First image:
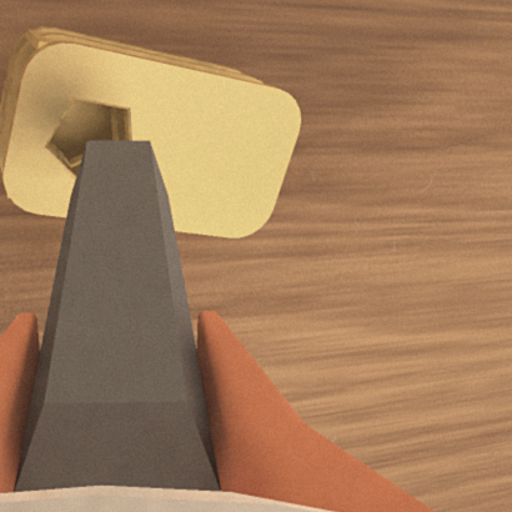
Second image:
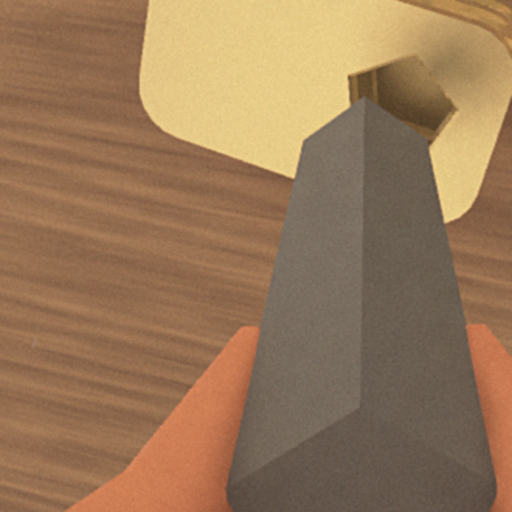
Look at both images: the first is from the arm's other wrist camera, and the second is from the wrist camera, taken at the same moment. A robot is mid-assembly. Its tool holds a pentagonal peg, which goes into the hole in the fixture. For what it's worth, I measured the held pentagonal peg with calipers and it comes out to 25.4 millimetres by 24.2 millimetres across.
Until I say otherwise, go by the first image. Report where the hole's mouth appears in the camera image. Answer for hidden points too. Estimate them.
(93, 141)
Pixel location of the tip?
(119, 180)
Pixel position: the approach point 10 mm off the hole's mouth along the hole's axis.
(100, 151)
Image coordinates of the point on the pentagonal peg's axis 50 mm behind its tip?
(118, 283)
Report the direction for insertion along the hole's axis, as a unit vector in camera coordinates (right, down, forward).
[-0.27, -0.33, 0.91]
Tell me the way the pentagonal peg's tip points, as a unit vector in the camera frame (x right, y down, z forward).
[-0.01, -0.35, 0.94]
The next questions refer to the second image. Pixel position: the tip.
(365, 158)
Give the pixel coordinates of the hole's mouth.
(398, 110)
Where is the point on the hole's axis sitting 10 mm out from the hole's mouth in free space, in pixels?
(389, 123)
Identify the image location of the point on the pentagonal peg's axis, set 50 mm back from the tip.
(364, 284)
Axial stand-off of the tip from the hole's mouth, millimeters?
33.0 mm
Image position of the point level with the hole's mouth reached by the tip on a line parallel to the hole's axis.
(400, 109)
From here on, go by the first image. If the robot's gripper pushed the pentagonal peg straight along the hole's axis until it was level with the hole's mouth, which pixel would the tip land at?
(91, 142)
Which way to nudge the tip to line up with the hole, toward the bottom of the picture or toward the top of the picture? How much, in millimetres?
Up, 0.4 mm
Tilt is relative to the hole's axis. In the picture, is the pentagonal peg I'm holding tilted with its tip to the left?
No
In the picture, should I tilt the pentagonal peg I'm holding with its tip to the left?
Yes
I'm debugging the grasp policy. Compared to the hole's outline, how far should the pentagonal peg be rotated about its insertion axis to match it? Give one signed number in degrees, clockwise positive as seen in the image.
15°
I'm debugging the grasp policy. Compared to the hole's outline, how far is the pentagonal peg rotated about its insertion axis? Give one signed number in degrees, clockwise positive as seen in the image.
-15°
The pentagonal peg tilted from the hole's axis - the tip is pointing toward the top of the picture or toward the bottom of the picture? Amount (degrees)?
Up, 1°
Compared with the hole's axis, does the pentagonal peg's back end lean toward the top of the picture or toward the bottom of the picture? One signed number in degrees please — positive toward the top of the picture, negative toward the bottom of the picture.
-1
